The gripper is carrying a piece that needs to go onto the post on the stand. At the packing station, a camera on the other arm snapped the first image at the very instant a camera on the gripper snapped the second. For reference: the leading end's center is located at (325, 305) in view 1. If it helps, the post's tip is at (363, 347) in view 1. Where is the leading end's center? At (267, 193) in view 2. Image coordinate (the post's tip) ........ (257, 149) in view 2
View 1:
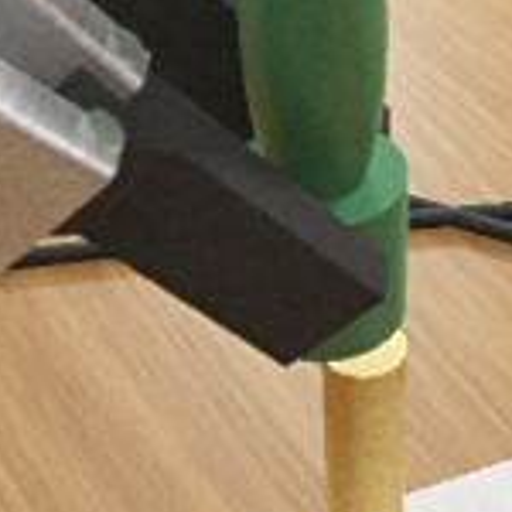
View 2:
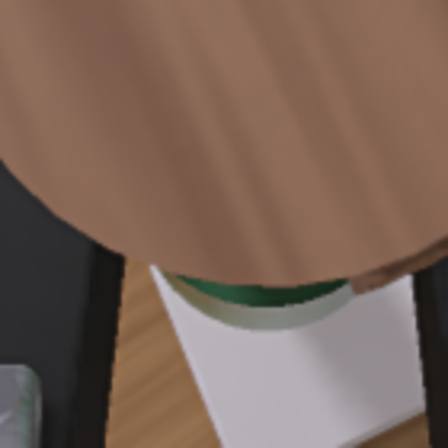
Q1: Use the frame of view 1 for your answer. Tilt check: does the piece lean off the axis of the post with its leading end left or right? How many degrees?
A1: 0 deg
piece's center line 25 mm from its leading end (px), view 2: (267, 146)
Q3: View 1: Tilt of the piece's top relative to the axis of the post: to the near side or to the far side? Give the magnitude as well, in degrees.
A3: 3 deg to the near side
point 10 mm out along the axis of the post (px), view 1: (363, 294)
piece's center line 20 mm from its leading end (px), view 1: (320, 194)
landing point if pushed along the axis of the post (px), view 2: (272, 207)
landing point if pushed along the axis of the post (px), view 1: (326, 353)
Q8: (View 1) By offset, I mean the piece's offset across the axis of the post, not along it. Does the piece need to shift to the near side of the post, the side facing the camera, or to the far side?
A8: far
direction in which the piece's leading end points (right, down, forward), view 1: [-0.01, 0.76, 0.65]
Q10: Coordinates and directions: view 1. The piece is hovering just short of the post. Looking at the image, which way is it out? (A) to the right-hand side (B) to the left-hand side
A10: B
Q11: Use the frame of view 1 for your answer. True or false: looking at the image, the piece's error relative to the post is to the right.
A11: False
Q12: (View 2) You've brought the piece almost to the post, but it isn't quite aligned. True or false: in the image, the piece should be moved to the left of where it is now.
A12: True
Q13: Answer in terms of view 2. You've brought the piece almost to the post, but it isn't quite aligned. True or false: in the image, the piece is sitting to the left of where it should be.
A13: False
